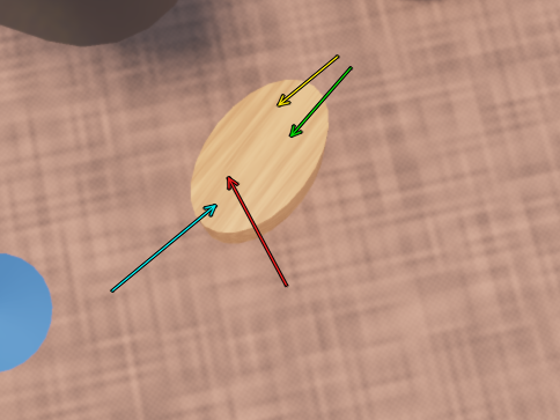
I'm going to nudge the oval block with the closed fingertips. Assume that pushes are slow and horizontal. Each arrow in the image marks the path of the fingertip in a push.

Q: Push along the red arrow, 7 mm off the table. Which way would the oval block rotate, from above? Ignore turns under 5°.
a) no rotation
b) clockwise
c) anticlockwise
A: b

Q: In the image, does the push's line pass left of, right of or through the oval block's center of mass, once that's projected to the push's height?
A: Left of it
